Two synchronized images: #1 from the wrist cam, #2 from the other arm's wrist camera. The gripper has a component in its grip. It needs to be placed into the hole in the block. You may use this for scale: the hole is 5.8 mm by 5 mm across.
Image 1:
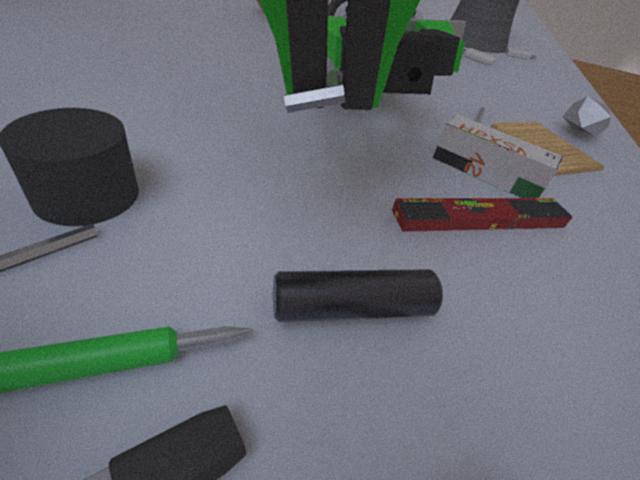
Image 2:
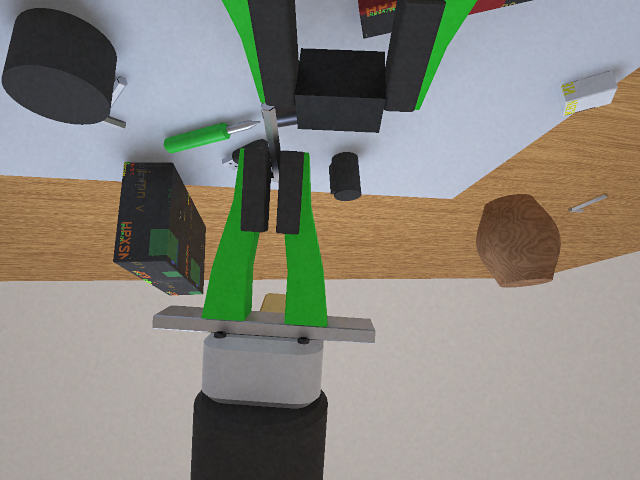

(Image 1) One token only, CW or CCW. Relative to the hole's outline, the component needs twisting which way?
CW
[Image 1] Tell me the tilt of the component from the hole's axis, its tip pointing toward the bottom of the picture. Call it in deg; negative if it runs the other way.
3.3
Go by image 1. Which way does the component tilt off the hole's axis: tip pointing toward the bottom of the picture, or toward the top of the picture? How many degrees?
down, 3.3 degrees
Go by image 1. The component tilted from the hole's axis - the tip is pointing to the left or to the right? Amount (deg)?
left, 0.2 degrees
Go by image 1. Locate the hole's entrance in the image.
(414, 74)
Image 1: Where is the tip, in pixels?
(333, 76)
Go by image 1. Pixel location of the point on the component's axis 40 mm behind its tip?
(334, 94)
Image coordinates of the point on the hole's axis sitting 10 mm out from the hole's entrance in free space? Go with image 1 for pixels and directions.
(419, 79)
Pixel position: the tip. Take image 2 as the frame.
(267, 105)
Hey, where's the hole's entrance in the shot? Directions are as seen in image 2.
(354, 106)
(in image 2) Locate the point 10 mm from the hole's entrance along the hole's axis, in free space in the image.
(352, 126)
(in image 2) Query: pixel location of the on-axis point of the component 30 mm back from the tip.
(276, 161)
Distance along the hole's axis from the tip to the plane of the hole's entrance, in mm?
2.8 mm
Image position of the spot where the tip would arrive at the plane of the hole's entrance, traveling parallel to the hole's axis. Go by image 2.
(266, 99)
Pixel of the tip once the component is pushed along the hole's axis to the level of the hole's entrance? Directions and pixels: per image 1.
(332, 75)
